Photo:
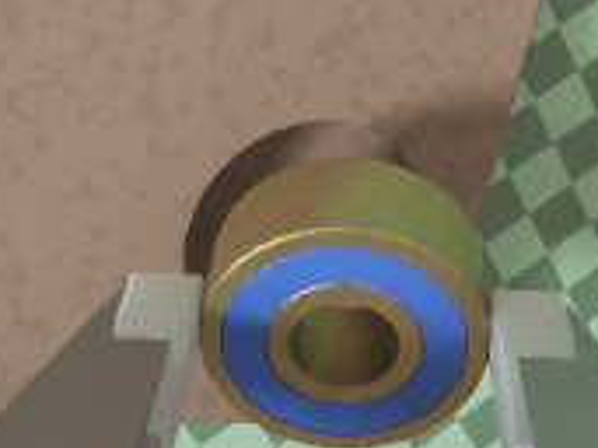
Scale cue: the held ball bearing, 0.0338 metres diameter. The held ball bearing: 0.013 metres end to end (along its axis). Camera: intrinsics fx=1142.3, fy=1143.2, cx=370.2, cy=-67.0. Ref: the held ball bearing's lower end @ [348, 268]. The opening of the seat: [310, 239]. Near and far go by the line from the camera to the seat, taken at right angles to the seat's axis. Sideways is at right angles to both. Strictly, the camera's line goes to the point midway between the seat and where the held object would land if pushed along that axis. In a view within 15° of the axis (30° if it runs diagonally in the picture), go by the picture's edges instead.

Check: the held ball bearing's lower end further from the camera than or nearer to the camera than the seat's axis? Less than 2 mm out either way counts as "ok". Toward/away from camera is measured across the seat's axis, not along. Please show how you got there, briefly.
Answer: Leading end at [348, 268], seat at [310, 239]
Gap along the axis ≈ 14.6 mm
Pushed straight in, it lands at [310, 214]
Its miss has a component of 20.1 px nearer to the camera
Scale that way ≈ 6.1 px/mm
Offset = 20.1 / 6.1 = 3.3 mm
Final answer: Nearer
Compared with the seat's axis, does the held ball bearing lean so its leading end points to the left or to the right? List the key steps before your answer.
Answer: Leading end at [348, 268]
10 mm back along its center line: [345, 327]
If it were straight, that would be at [378, 311]
The difference has a component of 36.0 px to the left
At about 8.68 px/mm, that's 36.0 / 8.68 = 4.1 mm
Its back end leans asin(4.1 / 10) = 24° that way, so its leading end points to the right
Final answer: Right
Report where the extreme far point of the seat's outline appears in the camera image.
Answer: [366, 321]
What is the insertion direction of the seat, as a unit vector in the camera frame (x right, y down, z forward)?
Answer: [-0.37, -0.24, 0.90]
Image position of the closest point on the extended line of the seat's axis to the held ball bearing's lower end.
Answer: [347, 295]
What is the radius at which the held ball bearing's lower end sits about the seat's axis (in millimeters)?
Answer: 3.8 mm
